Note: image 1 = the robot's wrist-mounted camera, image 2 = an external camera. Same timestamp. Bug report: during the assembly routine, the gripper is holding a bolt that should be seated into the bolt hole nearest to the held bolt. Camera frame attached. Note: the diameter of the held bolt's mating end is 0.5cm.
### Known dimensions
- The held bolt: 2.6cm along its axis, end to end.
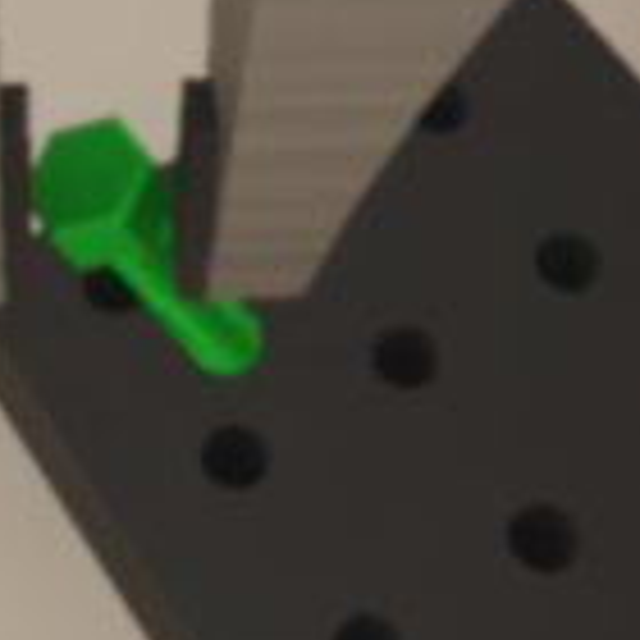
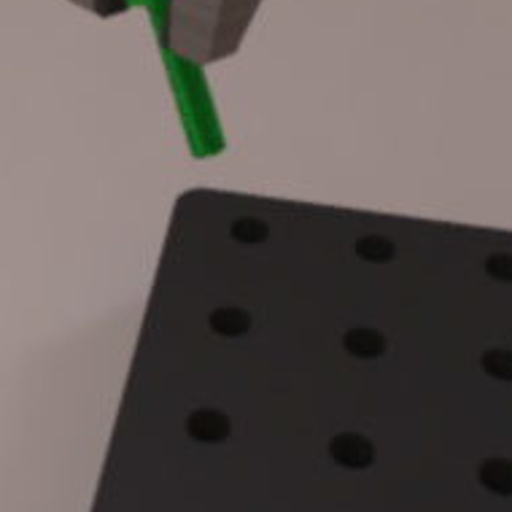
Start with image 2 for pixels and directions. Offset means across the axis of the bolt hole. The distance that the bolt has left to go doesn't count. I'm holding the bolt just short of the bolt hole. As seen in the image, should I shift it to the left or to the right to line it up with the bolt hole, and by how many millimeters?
To the right, 4 mm
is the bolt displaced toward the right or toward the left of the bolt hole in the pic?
toward the left
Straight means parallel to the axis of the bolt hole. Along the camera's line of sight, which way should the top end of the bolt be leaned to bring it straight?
Toward the camera
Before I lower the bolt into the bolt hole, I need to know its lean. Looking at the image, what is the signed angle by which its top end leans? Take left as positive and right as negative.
19°
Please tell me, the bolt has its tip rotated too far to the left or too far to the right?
Too far to the right.
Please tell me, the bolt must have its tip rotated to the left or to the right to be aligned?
To the left.
